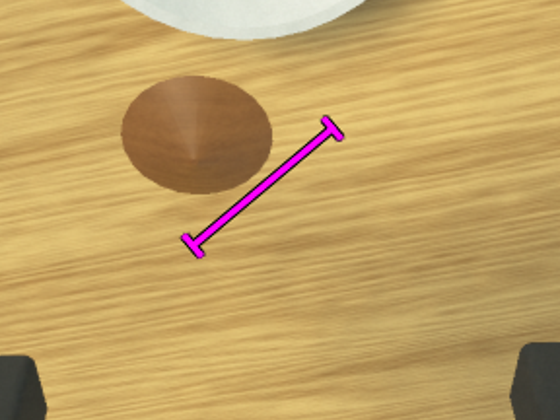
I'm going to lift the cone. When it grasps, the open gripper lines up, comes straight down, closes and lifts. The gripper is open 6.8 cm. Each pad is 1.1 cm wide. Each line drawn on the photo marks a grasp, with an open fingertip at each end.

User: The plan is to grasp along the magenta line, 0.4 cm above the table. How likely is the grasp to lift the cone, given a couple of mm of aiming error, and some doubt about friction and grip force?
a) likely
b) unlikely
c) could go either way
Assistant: b
